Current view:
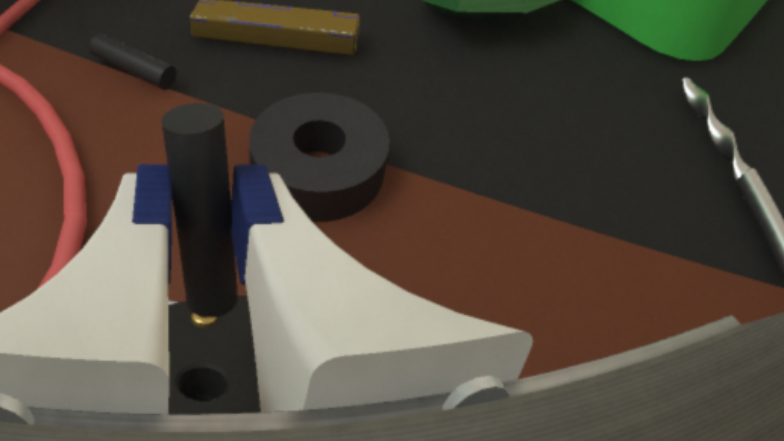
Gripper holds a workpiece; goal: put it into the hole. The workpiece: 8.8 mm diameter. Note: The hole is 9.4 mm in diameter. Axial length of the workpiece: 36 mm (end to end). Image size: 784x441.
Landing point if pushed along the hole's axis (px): (205, 383)
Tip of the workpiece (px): (212, 299)
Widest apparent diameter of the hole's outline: 49 px
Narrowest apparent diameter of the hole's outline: 34 px
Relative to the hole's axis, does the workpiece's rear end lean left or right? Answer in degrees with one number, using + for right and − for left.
-7
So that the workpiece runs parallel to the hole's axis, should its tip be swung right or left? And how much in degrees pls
Left, 7°
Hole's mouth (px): (202, 381)
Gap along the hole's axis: 21 mm
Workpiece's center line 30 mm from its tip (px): (196, 155)
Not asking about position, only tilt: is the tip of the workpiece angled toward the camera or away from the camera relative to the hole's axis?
Away
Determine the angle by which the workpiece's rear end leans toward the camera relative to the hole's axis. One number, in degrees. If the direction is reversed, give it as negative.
8
